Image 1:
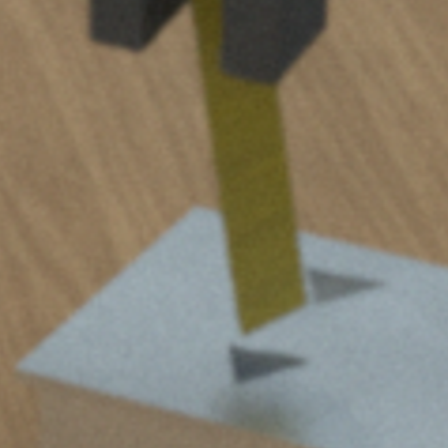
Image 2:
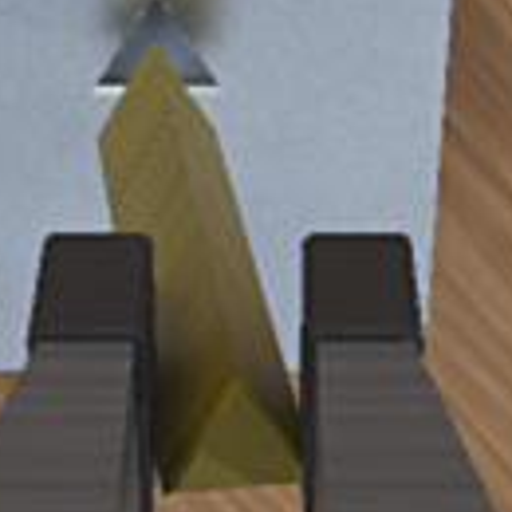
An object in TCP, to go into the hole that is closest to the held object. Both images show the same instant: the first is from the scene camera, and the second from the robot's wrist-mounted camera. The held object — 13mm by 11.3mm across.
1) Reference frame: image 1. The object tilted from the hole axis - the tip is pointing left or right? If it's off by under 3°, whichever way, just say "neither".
right

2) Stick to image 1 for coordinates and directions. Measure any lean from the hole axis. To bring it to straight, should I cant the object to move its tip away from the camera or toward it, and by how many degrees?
Tip toward the camera, 5°

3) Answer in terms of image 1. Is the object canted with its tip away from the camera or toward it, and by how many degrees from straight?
Tip away from the camera, 5°

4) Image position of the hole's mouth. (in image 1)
(257, 361)

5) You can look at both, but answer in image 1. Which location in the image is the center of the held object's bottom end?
(260, 315)

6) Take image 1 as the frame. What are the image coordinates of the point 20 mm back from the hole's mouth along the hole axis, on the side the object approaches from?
(263, 248)

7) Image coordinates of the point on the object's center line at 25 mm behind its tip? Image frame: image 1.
(241, 178)

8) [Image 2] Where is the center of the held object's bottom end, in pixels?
(154, 100)

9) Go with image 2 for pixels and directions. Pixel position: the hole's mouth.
(156, 59)

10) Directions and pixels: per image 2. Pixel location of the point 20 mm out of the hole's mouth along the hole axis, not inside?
(155, 162)

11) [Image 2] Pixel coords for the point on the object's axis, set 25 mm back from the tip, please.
(180, 208)

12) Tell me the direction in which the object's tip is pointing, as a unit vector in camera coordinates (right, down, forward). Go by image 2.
[-0.17, -0.39, 0.90]

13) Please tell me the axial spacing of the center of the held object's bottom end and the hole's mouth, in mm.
8.3

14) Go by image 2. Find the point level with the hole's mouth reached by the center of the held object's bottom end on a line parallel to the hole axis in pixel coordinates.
(155, 59)

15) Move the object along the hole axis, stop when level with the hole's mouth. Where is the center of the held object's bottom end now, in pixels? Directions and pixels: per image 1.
(258, 361)

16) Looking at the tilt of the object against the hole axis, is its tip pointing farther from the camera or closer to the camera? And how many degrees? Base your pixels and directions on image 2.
9° farther

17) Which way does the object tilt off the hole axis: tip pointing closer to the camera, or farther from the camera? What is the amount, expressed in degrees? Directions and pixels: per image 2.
9° farther
